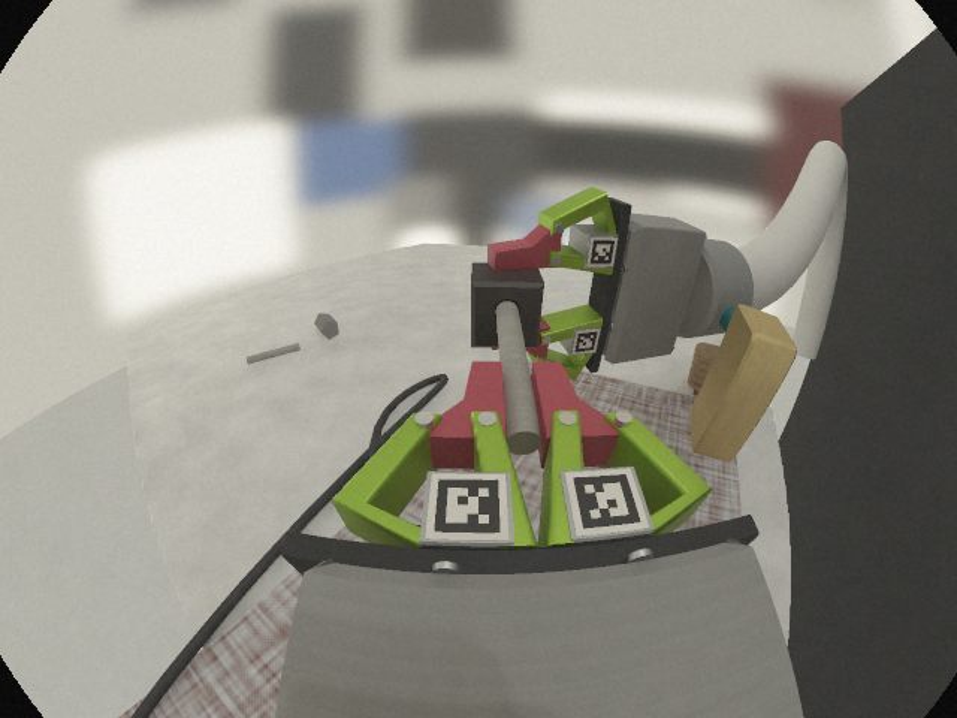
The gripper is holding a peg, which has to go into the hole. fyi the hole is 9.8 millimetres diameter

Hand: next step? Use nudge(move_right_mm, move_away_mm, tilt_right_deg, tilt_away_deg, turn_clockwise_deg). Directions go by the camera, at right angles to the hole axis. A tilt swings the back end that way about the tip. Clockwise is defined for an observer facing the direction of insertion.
nudge(0.0, 0.0, 0, 0, 0)
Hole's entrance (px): [507, 311]
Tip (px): [507, 311]
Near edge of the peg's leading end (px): [505, 301]
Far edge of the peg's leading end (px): [508, 320]
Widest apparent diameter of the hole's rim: 23 px
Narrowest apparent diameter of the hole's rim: 20 px
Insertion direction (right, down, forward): [-0.01, -0.59, 0.80]
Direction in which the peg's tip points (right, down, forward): [-0.01, -0.59, 0.80]
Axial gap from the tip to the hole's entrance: 0.1 mm
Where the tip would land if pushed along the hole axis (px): [507, 311]
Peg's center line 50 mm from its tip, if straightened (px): [516, 387]
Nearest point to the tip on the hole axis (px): [507, 311]
